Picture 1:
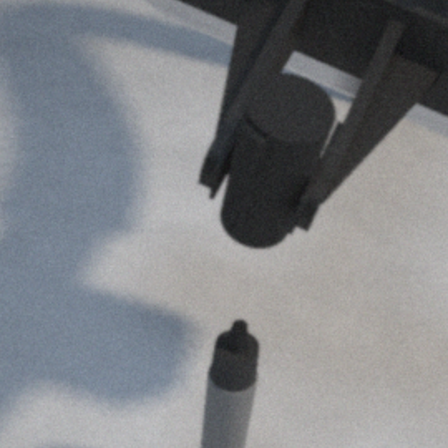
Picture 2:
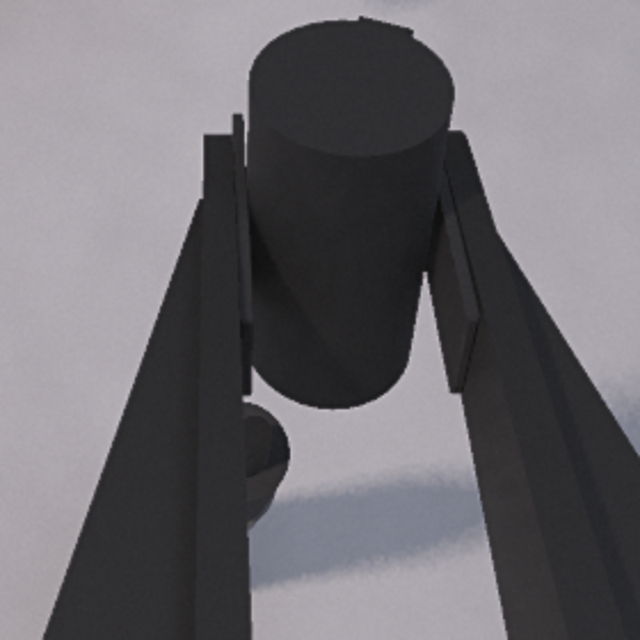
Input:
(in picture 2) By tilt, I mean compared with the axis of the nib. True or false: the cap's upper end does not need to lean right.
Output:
false
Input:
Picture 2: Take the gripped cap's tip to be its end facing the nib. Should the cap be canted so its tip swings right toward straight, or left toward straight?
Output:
Left
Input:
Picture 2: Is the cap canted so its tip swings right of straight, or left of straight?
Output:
Right
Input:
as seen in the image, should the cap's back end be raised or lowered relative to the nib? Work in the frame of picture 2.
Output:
it should be lowered.
